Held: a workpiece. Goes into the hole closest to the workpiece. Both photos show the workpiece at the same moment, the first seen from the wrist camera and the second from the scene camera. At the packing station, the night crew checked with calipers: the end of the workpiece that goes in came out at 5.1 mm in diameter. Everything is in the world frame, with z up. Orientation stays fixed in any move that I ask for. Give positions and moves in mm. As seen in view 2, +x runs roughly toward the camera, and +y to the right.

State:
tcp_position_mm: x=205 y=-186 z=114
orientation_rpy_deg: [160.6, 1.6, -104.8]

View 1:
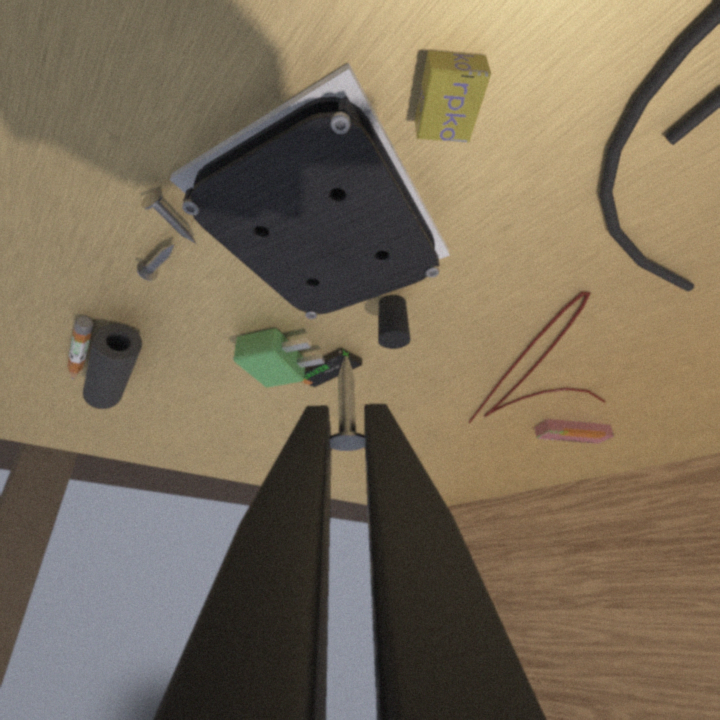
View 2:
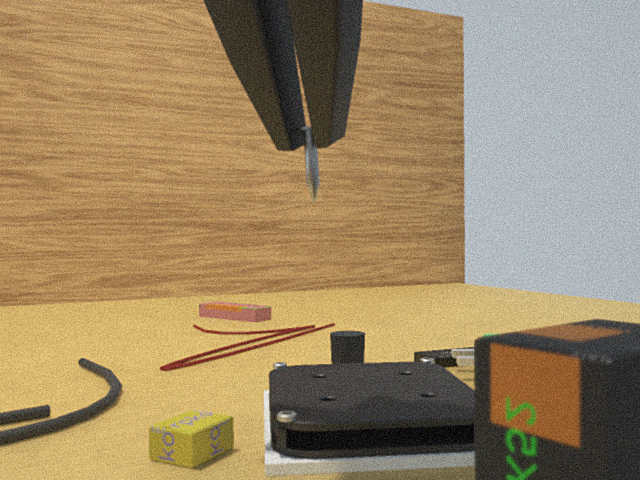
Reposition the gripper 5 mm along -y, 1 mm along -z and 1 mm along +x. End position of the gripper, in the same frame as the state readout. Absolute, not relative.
x=206 y=-191 z=113
